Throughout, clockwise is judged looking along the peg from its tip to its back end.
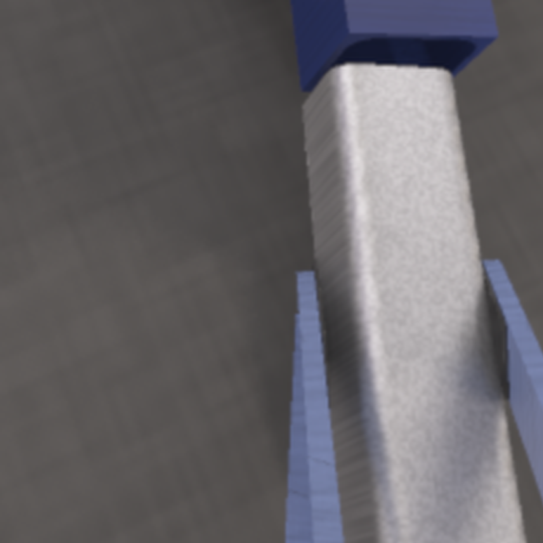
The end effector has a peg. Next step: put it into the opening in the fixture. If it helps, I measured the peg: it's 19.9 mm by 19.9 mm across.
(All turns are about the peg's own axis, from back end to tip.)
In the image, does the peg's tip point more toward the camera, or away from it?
Away

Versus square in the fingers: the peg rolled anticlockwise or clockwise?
Anticlockwise

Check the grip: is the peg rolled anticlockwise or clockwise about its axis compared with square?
Anticlockwise
